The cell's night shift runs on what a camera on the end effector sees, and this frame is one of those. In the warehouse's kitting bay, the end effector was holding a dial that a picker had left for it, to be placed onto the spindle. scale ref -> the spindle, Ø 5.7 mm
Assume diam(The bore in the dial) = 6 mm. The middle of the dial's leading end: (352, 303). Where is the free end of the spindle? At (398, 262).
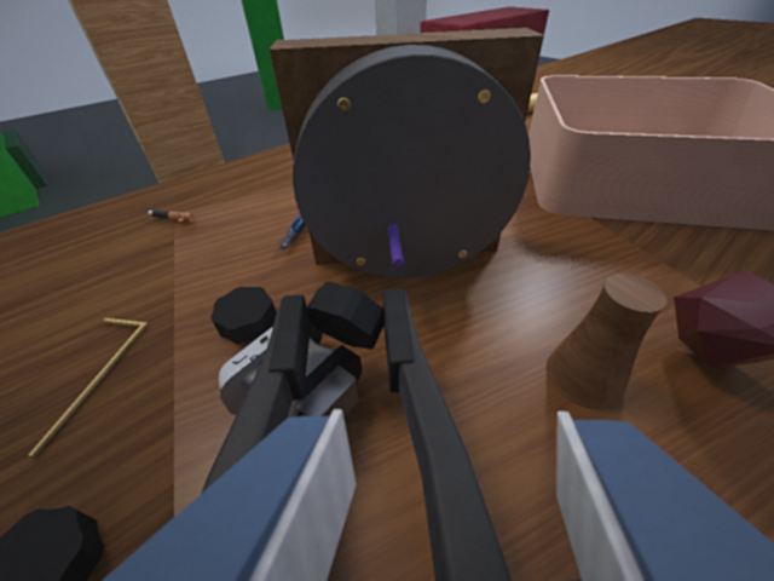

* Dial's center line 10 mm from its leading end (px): (342, 323)
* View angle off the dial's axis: 68°
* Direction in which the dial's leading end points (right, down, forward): [0.38, -0.80, 0.46]
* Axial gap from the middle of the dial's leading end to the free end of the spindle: 29.6 mm
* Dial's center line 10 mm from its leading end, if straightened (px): (352, 321)
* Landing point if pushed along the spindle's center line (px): (352, 261)

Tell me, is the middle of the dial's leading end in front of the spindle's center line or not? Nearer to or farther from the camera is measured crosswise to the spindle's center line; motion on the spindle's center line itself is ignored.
Yes

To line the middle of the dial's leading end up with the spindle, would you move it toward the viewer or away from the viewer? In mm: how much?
Away, 3.3 mm

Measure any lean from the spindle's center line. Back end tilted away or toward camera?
away

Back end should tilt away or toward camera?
toward

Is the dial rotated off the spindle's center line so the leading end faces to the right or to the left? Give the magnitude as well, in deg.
Right, 27°

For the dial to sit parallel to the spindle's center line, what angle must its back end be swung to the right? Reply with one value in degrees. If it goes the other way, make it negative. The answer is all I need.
27
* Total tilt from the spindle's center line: 32°
